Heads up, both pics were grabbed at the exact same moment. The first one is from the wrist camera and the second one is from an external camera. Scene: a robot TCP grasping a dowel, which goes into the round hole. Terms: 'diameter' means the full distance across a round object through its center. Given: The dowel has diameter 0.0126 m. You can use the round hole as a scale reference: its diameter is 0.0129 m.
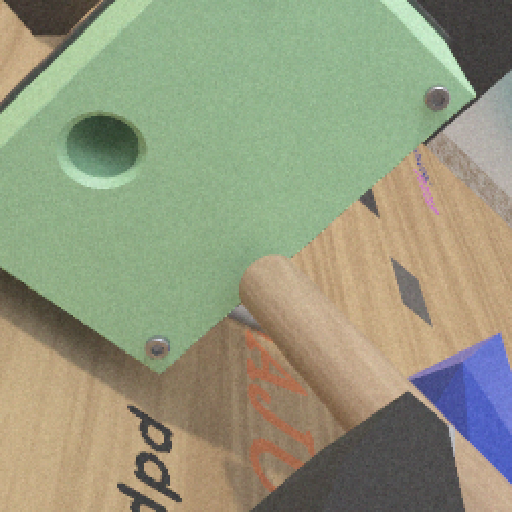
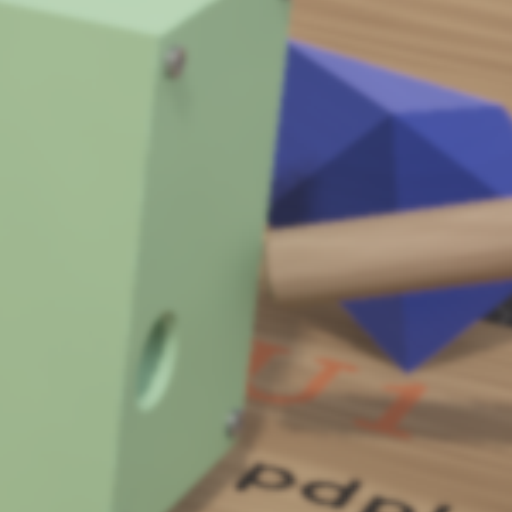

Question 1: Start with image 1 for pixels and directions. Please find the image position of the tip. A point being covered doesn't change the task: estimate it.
[266, 281]
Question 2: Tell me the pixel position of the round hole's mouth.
[101, 150]
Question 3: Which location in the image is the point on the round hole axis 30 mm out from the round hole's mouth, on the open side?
[75, 238]
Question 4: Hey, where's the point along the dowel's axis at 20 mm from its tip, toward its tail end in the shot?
[309, 329]
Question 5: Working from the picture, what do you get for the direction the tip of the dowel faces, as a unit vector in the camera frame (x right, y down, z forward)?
[-0.52, -0.28, 0.80]
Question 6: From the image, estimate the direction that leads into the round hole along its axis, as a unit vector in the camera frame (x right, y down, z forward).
[-0.18, -0.40, 0.90]
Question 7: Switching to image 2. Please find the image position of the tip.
[270, 270]
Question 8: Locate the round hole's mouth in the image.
[157, 360]
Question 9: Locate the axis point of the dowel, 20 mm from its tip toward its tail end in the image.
[395, 254]
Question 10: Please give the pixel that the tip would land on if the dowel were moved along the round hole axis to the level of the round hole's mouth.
[258, 267]
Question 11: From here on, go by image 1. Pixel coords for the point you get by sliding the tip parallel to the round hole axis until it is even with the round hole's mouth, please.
[266, 275]
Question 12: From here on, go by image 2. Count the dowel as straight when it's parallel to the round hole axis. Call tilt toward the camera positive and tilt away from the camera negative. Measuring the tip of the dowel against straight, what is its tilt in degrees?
+2°
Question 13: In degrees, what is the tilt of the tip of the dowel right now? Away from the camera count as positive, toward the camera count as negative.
-2°
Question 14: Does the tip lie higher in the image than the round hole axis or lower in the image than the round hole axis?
Higher
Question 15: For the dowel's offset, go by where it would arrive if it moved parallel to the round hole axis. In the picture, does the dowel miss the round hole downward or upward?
It misses upward in the picture.
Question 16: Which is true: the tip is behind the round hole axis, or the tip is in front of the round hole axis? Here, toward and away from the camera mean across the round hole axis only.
Behind
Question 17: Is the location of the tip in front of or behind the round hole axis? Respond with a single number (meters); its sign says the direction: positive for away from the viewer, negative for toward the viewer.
0.037
